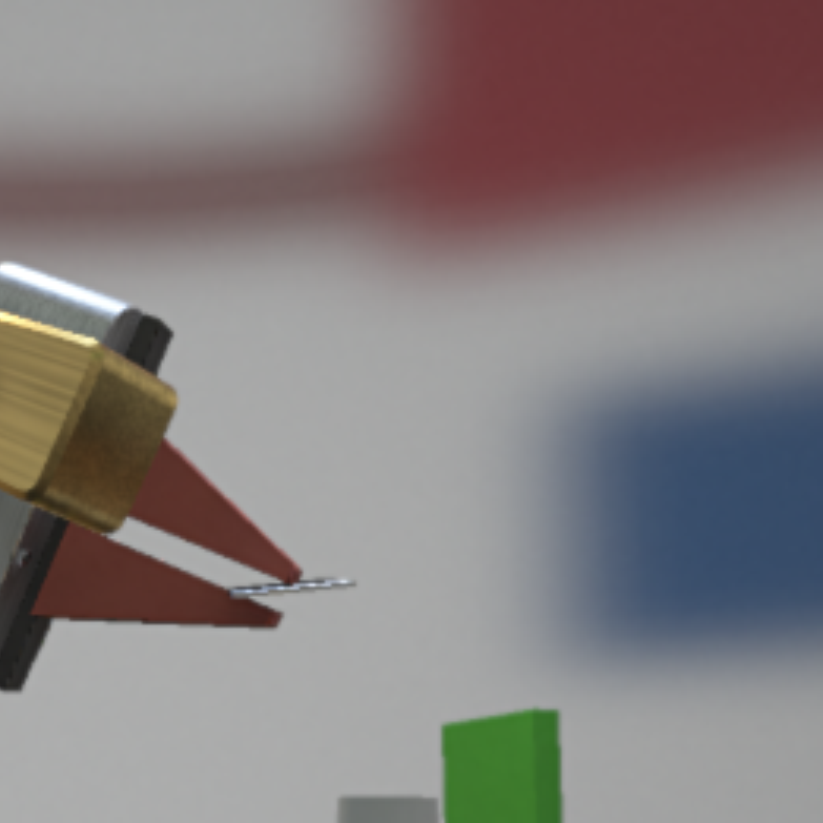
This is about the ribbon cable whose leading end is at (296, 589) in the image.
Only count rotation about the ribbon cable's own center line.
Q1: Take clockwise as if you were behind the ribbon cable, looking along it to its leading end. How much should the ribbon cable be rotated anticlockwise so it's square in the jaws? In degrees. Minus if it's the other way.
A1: 28.8
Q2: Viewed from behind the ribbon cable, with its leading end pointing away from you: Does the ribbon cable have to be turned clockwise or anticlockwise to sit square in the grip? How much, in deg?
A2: anticlockwise, 28.8°
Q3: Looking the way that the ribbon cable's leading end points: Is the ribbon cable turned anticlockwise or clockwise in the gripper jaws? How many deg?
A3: clockwise, 28.8°
